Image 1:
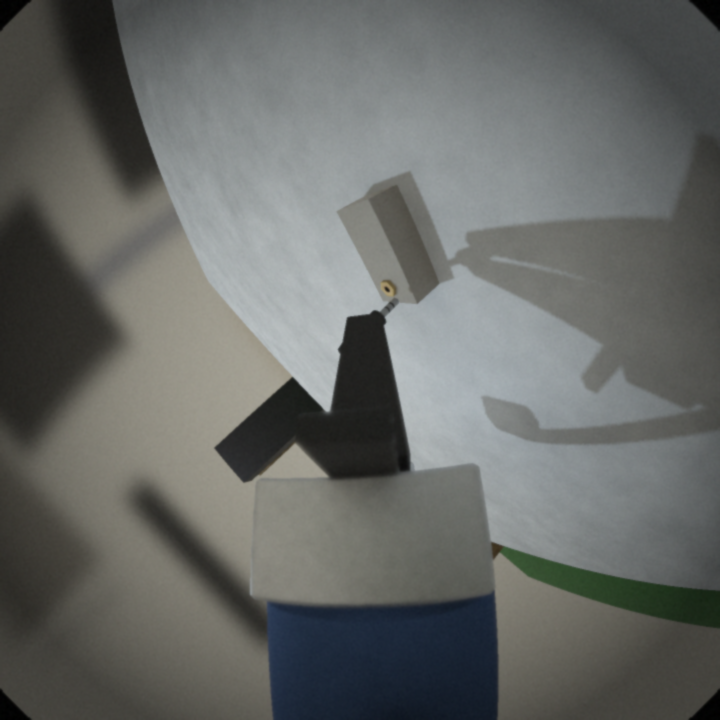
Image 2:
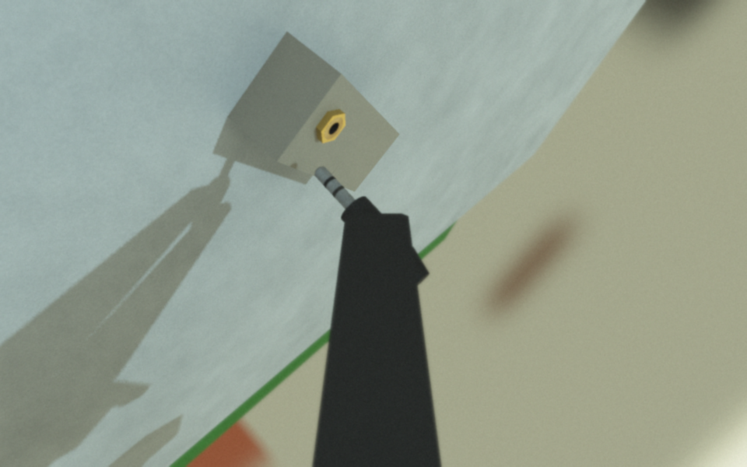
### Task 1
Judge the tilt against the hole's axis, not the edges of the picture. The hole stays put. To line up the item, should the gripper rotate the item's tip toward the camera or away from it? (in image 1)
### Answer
Rotate the tip 5° toward the camera.

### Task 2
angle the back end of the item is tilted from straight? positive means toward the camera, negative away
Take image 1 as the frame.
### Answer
+5°

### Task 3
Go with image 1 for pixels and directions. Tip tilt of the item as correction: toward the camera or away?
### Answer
As correction, the tip should be tilted 5° toward the camera.

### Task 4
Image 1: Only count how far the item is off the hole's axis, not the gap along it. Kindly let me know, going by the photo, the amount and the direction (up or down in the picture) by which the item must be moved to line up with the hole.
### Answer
Up, 7.0 mm

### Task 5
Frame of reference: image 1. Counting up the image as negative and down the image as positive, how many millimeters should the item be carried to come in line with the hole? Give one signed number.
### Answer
-7.0 mm

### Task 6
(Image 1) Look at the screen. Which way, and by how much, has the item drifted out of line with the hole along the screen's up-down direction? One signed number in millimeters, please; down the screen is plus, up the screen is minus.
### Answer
+7.0 mm

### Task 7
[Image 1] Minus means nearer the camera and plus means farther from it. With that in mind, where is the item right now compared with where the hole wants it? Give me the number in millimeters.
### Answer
-8.2 mm

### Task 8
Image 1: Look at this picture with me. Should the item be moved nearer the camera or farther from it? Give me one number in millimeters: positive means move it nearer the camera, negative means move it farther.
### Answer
-8.2 mm
